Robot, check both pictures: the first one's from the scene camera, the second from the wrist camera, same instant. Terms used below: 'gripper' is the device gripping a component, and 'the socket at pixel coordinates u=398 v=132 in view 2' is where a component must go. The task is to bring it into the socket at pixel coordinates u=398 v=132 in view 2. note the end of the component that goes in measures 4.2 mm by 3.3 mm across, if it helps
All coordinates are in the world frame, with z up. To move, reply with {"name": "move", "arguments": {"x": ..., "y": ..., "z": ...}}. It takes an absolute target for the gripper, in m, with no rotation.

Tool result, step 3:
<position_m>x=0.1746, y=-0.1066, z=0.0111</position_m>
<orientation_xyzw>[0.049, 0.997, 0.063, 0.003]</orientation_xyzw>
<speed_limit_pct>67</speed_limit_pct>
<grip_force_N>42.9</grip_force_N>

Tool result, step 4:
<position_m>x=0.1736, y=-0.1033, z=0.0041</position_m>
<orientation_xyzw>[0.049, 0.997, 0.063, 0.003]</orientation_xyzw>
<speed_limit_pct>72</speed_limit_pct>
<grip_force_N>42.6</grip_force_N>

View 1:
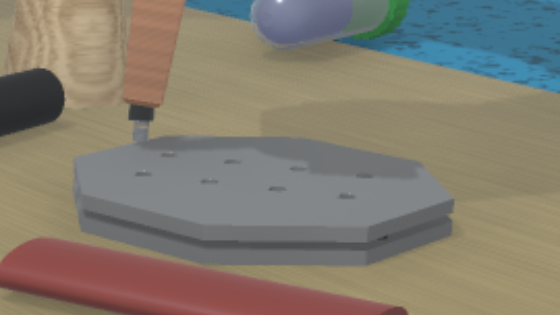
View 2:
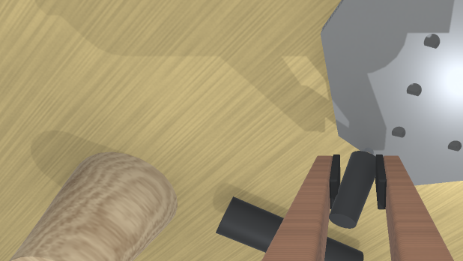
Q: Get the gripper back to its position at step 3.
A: {"name": "move", "arguments": {"x": 0.1746, "y": -0.1066, "z": 0.0111}}
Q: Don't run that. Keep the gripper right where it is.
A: {"name": "move", "arguments": {"x": 0.1736, "y": -0.1033, "z": 0.0041}}
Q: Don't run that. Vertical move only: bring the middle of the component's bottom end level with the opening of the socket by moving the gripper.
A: {"name": "move", "arguments": {"x": 0.1736, "y": -0.1033, "z": 0.0036}}
